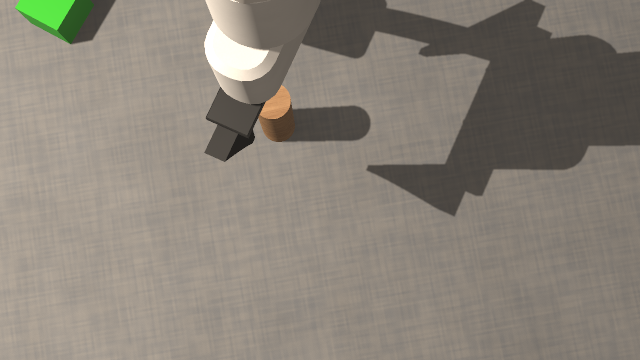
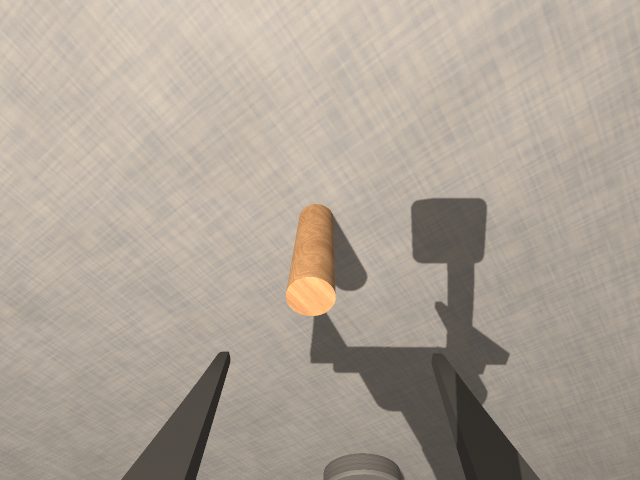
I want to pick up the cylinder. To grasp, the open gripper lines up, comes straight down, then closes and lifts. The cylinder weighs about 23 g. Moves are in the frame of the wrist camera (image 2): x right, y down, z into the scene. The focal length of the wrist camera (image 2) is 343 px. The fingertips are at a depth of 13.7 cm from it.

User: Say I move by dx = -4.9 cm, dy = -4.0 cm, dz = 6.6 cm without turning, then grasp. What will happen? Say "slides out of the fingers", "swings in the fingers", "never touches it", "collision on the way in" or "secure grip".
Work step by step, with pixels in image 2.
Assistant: Open fingertips: (176, 251) and (312, 251)
Their height above the table: 4.1 cm
Way in: a finger hits the cylinder at (308, 293).
Answer: collision on the way in

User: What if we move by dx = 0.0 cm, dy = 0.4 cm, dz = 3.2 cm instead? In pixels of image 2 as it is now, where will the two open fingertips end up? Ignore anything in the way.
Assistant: (246, 342) and (410, 343)

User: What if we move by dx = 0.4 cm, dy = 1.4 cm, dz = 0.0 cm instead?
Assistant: (239, 390) and (441, 392)

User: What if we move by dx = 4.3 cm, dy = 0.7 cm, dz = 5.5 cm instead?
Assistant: (330, 335) and (476, 336)

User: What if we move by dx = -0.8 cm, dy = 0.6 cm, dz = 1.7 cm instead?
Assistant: (223, 356) and (402, 358)

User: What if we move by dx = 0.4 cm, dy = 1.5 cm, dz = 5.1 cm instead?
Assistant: (260, 351) and (408, 352)

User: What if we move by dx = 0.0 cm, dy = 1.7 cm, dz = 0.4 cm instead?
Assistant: (232, 393) and (428, 395)

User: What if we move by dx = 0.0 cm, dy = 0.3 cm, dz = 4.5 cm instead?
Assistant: (252, 332) and (404, 334)

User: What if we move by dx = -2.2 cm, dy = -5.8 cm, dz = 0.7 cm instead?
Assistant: (182, 213) and (374, 213)
